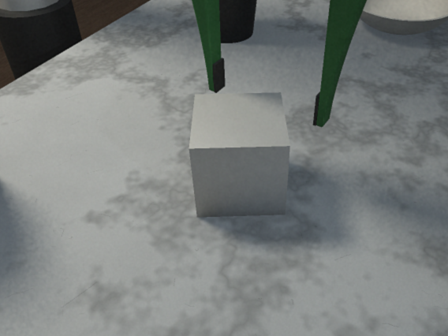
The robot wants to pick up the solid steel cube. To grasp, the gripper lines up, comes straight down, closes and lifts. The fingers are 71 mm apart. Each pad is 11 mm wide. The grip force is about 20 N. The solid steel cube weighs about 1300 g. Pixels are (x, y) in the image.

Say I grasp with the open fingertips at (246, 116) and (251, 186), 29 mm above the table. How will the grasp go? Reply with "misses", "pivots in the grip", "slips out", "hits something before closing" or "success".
success
